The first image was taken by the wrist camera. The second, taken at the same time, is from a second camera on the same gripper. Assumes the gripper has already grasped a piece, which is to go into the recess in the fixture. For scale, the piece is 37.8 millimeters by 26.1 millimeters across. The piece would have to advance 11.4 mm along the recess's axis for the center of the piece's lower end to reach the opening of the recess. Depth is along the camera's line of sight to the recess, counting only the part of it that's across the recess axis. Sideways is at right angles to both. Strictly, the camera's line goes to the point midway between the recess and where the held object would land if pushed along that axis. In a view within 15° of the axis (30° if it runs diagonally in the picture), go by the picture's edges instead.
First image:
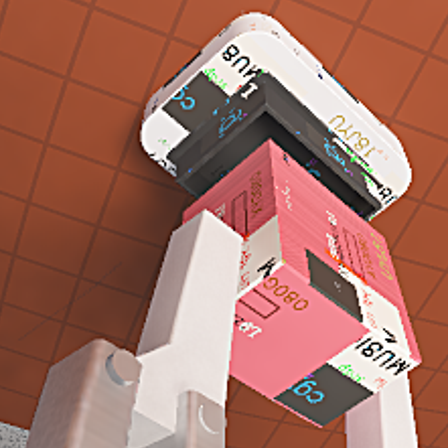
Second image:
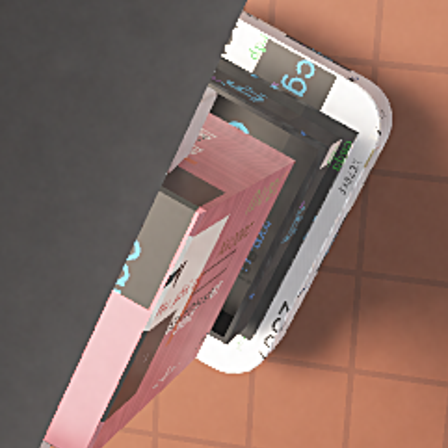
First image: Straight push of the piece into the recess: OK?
Yes. It's lined up and straight, so guide it straight in.

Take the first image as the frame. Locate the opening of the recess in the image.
x=281, y=196

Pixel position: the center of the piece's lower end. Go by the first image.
x=286, y=224

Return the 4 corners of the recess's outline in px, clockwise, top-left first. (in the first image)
x=182, y=182, x=265, y=110, x=376, y=208, x=296, y=271

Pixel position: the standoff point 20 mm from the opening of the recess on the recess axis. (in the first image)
x=288, y=249

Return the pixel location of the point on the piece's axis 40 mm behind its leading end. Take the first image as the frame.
x=303, y=354

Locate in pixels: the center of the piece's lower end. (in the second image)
x=175, y=221

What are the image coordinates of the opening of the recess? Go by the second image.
x=202, y=208

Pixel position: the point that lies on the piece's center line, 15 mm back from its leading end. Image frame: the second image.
x=136, y=243

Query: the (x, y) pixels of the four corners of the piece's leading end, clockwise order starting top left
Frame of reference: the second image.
x=153, y=83, x=292, y=161, x=196, y=352, x=66, y=278

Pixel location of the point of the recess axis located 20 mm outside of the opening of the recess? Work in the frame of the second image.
x=155, y=234

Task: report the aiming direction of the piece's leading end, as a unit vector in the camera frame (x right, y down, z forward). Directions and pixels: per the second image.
[0.15, -0.21, 0.97]

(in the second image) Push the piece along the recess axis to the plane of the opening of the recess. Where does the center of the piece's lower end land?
x=200, y=207

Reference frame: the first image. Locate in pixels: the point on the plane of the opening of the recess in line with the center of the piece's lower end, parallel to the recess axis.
x=282, y=195
